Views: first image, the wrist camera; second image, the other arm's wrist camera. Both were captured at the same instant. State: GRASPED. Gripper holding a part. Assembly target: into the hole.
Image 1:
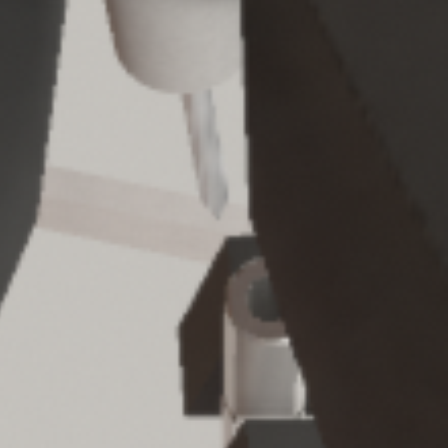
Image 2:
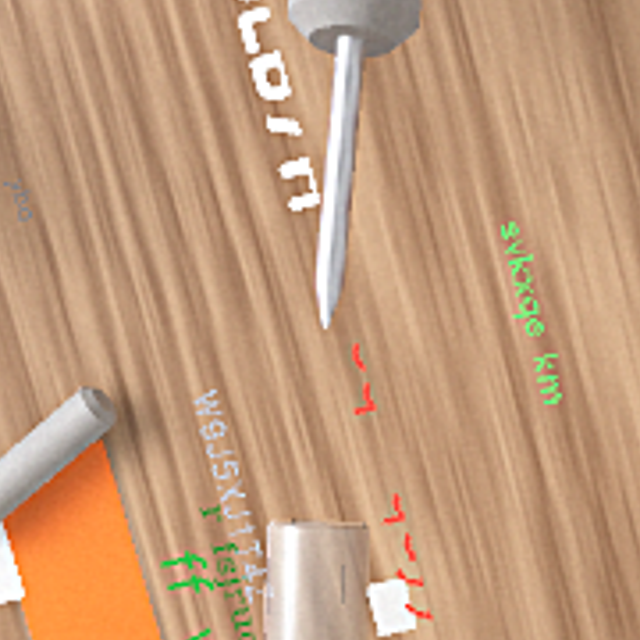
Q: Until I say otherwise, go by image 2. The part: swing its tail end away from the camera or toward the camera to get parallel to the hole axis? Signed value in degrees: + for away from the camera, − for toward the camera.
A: -5
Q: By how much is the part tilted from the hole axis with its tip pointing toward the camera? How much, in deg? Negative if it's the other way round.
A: 5
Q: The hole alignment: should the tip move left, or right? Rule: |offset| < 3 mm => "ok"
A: ok
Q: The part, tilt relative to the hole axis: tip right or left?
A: Left
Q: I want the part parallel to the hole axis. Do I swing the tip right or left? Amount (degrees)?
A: Right, 4 degrees
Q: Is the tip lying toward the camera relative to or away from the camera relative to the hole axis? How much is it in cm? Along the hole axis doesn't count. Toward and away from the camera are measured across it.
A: Away, 0.49 cm
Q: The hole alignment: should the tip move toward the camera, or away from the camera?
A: Toward
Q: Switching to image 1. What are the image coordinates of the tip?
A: [218, 217]
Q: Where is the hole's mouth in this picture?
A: [269, 298]
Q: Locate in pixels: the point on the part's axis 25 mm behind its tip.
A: [188, 47]
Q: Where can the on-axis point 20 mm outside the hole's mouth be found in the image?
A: [275, 191]
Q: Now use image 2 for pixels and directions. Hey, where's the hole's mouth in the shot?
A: [318, 521]
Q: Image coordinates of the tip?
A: [325, 329]
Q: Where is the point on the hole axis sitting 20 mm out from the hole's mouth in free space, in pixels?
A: [324, 275]
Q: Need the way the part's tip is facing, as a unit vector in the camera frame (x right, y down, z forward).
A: [-0.09, 0.99, -0.15]
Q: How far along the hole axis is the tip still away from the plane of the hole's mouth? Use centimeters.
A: 1.61 cm
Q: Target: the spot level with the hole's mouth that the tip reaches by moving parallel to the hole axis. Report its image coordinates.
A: [321, 520]
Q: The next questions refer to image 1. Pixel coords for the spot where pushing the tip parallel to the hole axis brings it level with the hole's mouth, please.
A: [217, 302]
